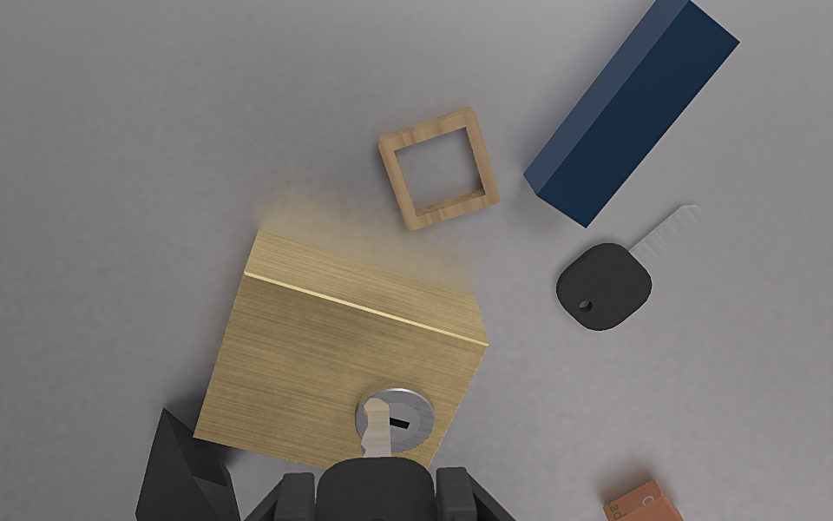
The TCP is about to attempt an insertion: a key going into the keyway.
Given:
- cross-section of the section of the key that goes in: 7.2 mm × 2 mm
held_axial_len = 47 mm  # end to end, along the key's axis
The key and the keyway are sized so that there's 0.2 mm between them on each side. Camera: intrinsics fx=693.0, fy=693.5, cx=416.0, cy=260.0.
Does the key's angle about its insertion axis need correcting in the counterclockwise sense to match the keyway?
No.
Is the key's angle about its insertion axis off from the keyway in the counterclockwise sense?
Yes.
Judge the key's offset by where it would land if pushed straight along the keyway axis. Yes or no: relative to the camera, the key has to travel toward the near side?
No
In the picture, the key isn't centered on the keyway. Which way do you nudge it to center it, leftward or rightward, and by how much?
Rightward, 5.3 mm
